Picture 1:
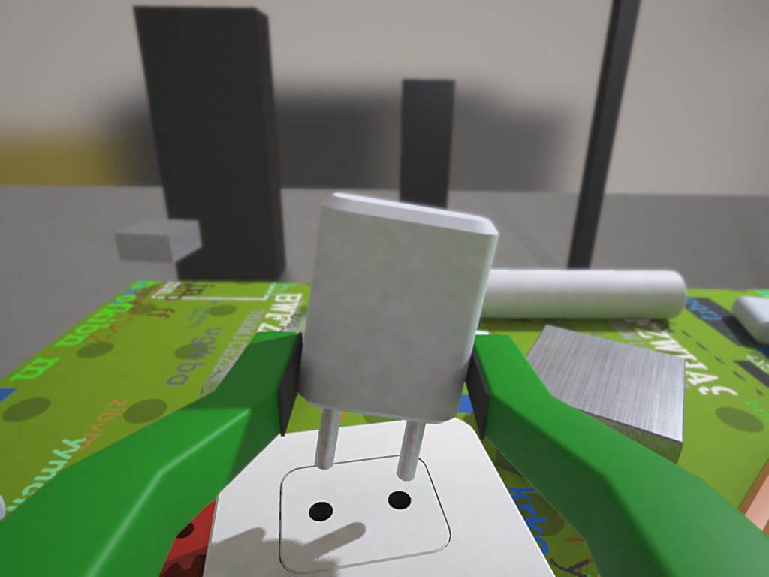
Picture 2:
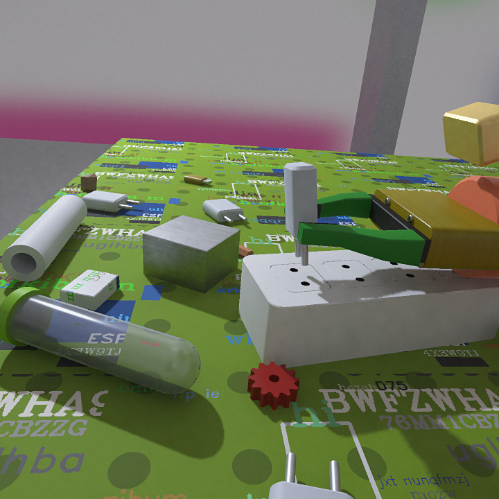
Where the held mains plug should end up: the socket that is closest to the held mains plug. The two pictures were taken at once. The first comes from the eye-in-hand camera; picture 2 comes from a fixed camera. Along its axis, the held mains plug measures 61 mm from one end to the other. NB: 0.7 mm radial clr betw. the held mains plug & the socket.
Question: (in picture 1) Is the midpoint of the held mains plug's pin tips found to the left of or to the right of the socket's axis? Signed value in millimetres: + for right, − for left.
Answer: 1
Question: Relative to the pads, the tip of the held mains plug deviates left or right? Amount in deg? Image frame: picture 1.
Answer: 8.7° left
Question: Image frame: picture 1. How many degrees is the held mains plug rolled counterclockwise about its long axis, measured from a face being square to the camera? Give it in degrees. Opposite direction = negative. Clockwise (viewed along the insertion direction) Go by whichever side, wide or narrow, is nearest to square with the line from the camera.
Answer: 4.5
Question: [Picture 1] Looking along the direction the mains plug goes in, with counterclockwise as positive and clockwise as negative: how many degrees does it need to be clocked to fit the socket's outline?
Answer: 11.2°
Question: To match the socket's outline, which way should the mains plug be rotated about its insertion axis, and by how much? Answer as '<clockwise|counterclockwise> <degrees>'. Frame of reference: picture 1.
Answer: counterclockwise 11.2
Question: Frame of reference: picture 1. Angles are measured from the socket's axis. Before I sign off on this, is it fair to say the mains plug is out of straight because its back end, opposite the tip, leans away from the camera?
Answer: Yes
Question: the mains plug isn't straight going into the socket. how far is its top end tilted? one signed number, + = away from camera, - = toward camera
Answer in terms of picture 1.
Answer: +6.5°
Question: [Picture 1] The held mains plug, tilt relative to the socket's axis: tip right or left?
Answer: Left
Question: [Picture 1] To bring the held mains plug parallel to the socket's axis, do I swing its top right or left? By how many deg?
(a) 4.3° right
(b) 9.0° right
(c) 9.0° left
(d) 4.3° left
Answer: c
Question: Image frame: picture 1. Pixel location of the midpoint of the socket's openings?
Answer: x=360, y=505
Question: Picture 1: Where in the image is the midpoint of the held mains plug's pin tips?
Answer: x=364, y=470
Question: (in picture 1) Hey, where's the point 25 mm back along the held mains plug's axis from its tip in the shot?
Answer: x=382, y=372
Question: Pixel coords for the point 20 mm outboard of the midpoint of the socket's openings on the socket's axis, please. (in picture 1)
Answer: x=360, y=438
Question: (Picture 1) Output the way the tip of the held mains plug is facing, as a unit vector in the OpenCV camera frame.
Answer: [-0.16, 0.95, 0.26]
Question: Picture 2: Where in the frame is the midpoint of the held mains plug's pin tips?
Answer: x=301, y=260
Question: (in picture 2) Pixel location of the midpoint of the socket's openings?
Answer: x=299, y=276
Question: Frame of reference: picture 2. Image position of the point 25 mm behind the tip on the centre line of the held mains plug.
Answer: x=300, y=222
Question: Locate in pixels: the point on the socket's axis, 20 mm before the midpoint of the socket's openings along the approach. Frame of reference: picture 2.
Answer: x=303, y=248
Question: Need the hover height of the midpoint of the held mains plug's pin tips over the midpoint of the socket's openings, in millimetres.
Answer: 11
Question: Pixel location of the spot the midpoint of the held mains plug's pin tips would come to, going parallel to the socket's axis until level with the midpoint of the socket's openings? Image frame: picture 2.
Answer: x=299, y=276
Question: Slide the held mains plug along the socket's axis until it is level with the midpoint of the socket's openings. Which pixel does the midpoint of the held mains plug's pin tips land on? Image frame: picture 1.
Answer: x=364, y=506
